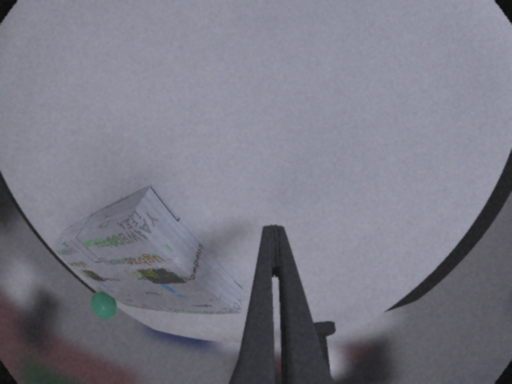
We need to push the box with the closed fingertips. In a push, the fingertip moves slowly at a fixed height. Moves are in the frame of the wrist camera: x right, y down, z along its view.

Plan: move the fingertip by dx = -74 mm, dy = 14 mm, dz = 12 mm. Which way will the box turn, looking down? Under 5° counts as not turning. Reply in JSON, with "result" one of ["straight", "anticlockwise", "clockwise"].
{"result": "anticlockwise"}
